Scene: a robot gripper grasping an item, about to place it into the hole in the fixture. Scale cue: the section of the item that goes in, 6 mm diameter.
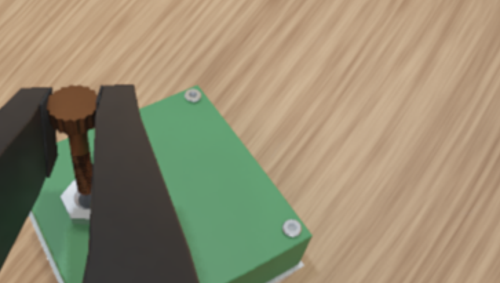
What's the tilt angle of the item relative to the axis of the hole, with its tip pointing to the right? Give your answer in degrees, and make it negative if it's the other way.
-2
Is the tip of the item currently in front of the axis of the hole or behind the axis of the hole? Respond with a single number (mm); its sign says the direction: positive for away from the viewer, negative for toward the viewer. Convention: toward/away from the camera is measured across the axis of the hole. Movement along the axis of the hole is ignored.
-5.8
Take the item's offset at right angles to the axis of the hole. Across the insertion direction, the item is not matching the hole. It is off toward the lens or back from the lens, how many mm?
Toward the lens, 5.8 mm.
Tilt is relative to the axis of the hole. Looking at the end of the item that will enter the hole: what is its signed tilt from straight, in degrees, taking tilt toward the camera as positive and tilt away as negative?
7°
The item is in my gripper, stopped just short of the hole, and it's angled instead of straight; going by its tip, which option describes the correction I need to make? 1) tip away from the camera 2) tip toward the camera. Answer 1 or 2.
1
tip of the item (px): (86, 188)
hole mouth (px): (88, 197)
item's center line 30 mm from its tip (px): (75, 119)
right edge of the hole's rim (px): (98, 195)
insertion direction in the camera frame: [0.07, 0.67, 0.74]
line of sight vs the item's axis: 40 degrees
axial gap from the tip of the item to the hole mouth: 14.9 mm
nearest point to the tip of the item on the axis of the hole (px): (83, 173)
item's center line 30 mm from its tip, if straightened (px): (73, 129)
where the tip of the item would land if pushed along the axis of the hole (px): (90, 211)
